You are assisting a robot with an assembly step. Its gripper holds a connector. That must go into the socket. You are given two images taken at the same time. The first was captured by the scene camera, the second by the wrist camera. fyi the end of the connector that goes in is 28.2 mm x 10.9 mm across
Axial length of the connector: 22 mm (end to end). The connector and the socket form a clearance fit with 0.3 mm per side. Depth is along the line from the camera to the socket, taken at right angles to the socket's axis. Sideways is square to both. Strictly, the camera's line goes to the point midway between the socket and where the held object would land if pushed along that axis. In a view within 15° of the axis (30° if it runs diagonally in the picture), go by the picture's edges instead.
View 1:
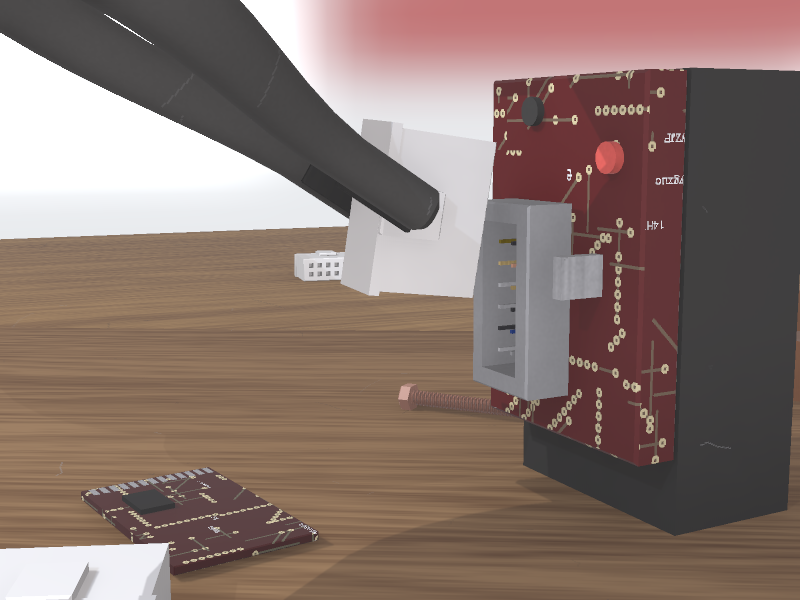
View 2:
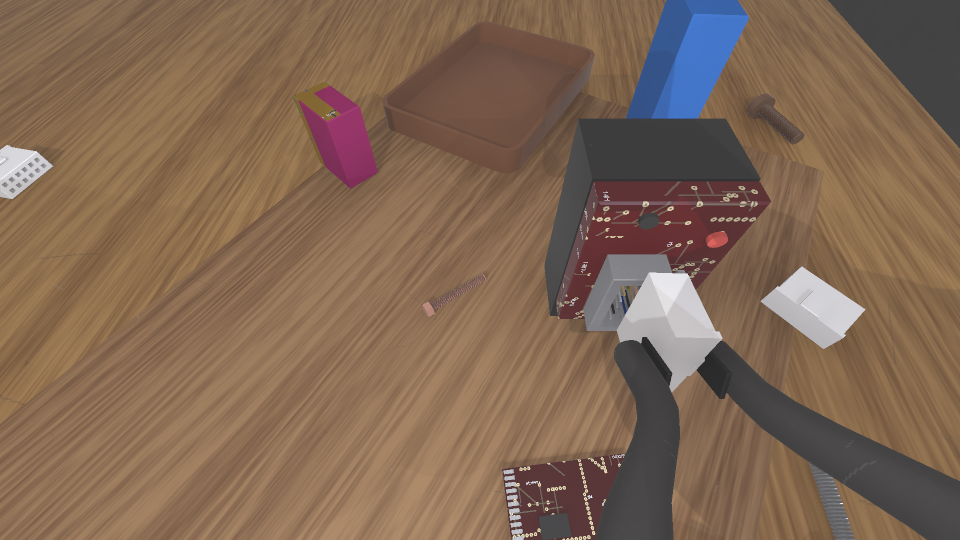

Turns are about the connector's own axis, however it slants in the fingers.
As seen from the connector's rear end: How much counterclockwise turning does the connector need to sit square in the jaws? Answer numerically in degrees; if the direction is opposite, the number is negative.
3
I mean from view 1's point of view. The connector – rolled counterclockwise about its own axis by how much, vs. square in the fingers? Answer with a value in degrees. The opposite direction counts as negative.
-3
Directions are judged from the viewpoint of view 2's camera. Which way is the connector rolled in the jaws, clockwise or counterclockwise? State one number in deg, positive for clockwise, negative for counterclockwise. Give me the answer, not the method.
3
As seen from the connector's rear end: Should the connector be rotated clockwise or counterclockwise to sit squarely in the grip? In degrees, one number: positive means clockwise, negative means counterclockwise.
-3
